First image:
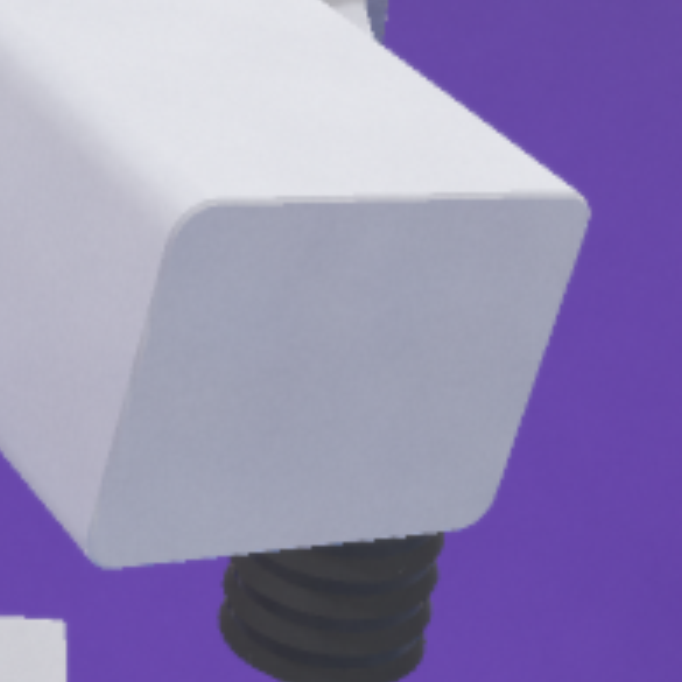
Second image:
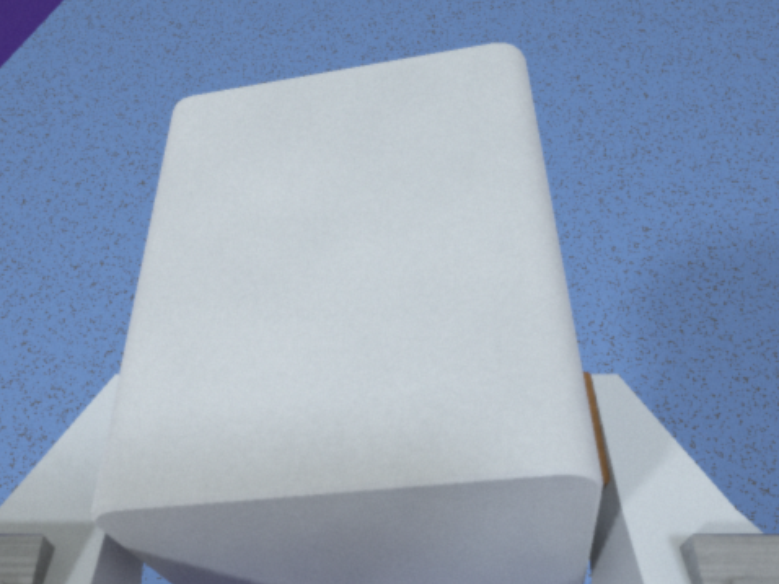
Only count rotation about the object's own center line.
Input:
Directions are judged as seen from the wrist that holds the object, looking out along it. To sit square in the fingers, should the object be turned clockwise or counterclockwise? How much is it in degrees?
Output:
clockwise, 10.9°

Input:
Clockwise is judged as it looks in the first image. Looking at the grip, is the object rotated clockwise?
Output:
yes

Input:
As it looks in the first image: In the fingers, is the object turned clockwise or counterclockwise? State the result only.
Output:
clockwise
